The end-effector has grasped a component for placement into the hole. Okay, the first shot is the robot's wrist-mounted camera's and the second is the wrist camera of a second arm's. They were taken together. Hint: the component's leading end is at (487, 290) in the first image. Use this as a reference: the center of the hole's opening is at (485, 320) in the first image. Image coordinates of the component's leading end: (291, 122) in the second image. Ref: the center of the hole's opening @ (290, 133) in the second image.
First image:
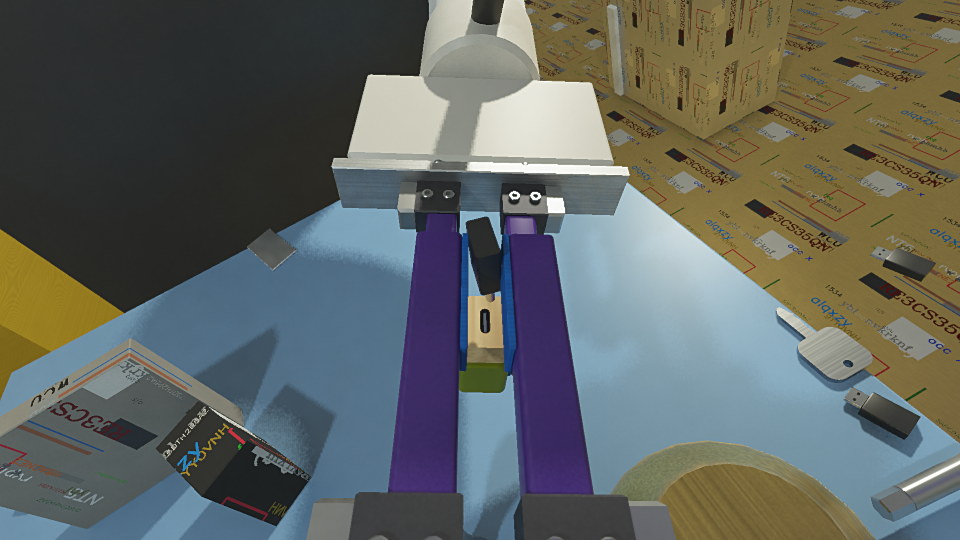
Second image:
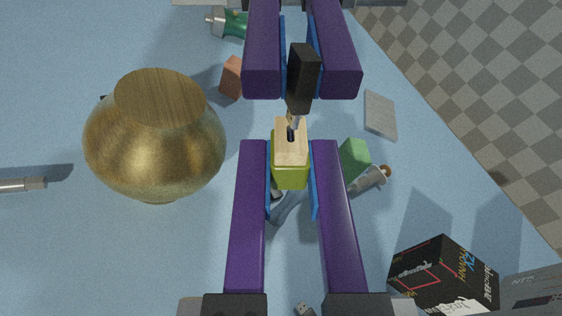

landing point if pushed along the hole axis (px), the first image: (485, 310)
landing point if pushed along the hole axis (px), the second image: (290, 141)

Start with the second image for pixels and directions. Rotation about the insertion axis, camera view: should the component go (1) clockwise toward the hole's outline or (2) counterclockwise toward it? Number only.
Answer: 1

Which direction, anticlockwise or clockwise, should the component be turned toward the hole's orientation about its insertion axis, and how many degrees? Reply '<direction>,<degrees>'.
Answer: clockwise,14
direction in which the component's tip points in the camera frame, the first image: [0.08, 0.55, 0.83]

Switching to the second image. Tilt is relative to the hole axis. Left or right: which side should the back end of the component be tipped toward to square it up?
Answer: Left

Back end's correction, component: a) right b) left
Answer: b
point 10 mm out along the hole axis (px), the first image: (487, 299)

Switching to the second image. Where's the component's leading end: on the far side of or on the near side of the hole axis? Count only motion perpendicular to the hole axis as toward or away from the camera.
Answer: near side
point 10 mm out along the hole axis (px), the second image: (292, 113)
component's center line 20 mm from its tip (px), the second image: (302, 66)
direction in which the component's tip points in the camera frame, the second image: [-0.12, 0.71, 0.70]

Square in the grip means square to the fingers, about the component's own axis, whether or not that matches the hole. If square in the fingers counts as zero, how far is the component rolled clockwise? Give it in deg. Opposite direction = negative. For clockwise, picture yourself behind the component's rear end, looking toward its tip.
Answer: -14

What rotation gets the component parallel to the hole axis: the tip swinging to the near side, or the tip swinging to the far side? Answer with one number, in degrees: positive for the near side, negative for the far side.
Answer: -9

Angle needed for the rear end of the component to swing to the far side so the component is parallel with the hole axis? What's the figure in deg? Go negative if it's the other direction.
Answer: -9
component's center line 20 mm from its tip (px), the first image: (483, 247)
